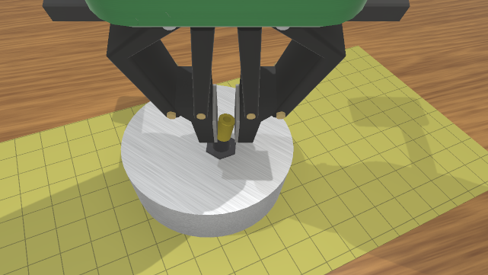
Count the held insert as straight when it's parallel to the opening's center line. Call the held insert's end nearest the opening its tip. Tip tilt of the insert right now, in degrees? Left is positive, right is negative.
+10°
